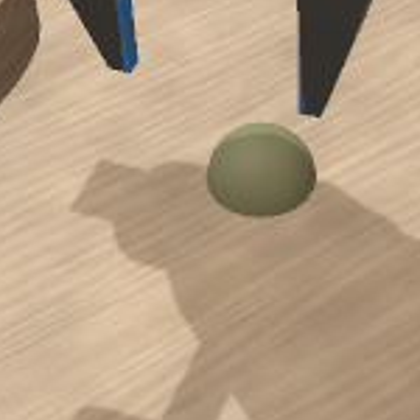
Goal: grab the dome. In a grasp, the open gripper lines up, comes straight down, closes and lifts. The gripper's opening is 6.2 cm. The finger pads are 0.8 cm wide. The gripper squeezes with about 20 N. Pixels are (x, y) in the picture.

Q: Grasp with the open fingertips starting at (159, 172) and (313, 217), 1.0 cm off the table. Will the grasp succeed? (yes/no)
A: no
